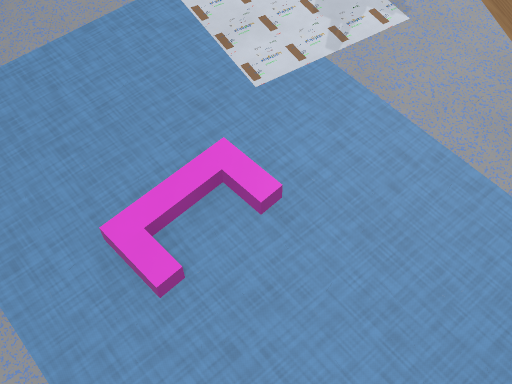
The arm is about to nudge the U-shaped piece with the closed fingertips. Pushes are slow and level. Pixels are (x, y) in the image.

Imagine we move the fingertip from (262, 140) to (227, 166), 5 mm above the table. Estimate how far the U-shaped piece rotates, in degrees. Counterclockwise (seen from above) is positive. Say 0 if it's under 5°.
0
